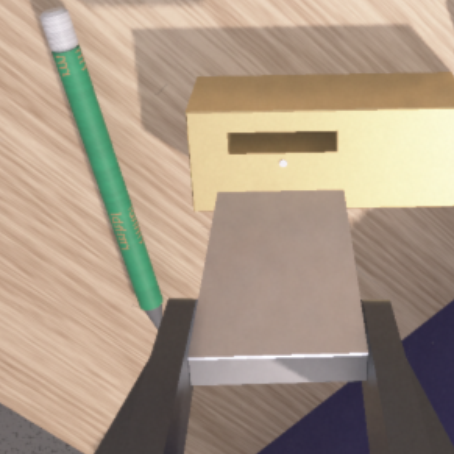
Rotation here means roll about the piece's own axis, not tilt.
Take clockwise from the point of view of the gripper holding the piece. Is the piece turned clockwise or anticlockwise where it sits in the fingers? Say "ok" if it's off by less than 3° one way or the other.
ok
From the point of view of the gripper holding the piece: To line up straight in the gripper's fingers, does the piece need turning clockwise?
yes
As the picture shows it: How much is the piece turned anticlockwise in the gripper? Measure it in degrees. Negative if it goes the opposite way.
2.3
